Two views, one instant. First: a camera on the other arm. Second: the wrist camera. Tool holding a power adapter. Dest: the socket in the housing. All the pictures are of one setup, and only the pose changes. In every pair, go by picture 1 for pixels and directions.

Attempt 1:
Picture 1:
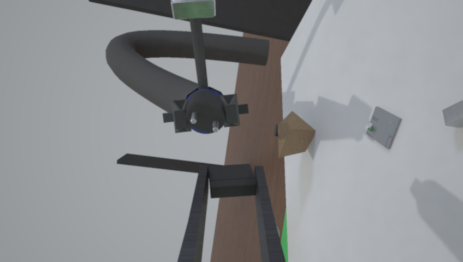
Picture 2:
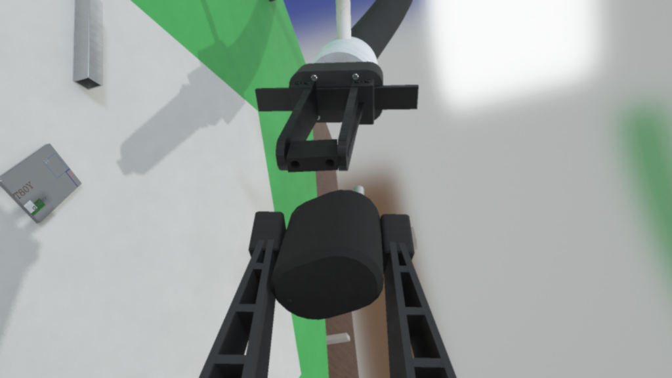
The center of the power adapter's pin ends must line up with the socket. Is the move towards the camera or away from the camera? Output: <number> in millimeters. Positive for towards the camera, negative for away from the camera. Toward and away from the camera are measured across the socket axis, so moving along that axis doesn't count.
-11.8

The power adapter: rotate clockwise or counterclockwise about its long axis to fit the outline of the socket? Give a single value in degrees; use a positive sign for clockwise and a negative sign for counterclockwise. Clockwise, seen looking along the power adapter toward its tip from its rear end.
24

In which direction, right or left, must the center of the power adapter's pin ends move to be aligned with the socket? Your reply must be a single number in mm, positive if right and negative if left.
13.1
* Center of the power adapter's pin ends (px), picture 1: [204, 125]
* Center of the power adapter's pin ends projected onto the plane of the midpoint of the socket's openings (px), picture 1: [207, 158]

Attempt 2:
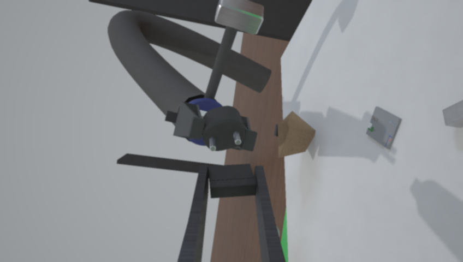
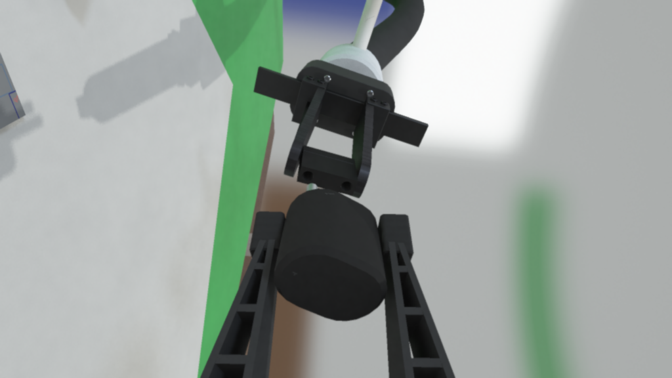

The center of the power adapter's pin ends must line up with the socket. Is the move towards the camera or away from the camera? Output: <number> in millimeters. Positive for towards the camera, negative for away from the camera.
-6.1

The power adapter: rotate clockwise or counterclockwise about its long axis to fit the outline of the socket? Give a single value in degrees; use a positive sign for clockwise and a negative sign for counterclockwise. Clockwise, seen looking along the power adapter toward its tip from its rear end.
-14

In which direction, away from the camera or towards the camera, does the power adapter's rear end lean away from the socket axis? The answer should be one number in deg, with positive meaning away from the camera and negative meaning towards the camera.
1
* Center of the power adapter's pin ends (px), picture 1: [225, 145]
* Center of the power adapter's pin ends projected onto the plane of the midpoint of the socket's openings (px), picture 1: [228, 162]

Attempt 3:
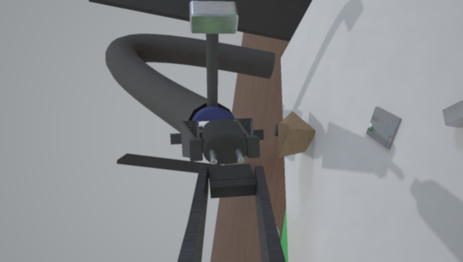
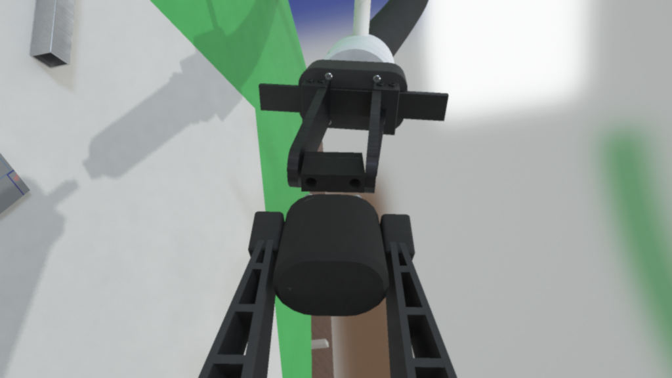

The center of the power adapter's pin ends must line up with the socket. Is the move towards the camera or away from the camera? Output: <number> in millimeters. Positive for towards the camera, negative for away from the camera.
0.0

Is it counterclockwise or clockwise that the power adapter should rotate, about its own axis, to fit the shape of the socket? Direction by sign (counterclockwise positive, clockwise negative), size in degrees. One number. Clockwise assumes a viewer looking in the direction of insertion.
0

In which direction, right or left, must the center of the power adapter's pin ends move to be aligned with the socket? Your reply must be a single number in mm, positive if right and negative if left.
0.0

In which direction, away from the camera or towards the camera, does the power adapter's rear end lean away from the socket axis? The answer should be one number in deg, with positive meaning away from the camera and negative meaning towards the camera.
0
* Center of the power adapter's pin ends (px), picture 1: [227, 161]
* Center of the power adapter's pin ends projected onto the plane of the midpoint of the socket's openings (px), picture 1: [229, 170]

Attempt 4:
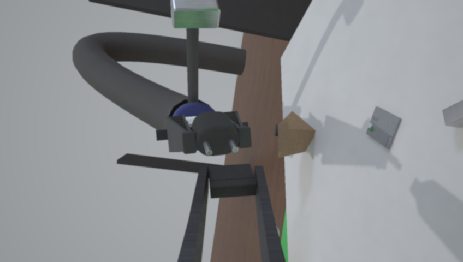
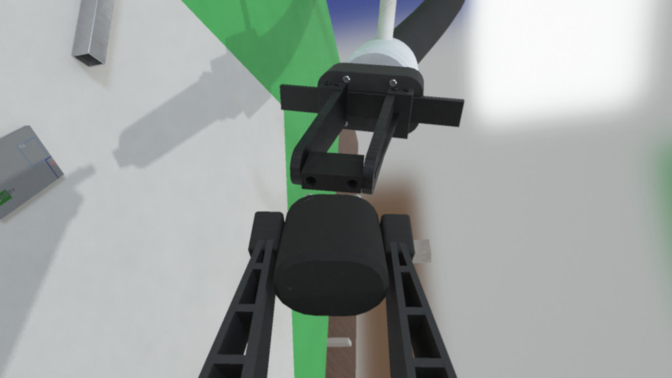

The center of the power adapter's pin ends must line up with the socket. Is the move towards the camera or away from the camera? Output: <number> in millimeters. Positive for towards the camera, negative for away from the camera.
-4.4

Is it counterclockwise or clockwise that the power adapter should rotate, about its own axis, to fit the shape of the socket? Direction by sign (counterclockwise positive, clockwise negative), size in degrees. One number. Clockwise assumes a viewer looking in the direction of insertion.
0

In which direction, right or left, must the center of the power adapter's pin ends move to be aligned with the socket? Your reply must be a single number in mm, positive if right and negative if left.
2.3
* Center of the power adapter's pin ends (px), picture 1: [222, 151]
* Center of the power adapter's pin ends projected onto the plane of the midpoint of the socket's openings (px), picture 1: [224, 165]

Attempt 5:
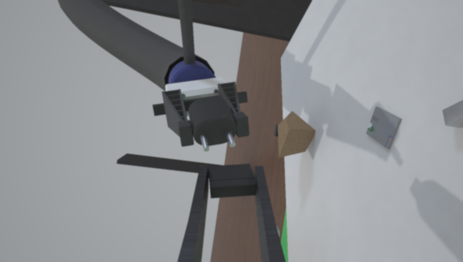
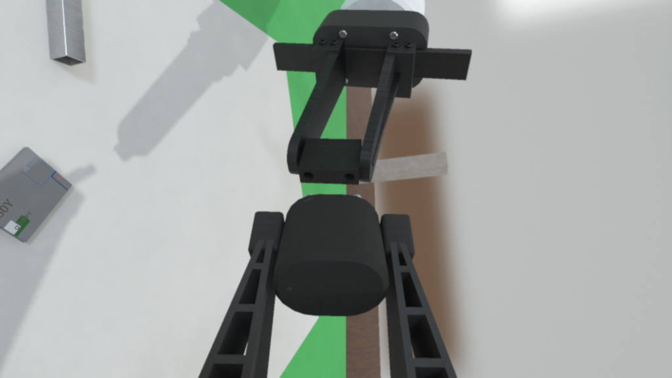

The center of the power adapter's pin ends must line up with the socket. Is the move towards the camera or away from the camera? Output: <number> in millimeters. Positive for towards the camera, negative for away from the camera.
-7.6

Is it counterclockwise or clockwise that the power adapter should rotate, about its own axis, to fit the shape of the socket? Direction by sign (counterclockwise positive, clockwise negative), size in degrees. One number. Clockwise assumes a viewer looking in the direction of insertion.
3

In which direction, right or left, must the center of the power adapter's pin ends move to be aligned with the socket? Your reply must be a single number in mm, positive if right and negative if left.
3.6

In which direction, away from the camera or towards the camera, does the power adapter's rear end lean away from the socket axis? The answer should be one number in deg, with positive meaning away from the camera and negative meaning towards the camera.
-14
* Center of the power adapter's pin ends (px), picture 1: [219, 147]
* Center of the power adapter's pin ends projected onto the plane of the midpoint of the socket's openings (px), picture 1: [222, 161]
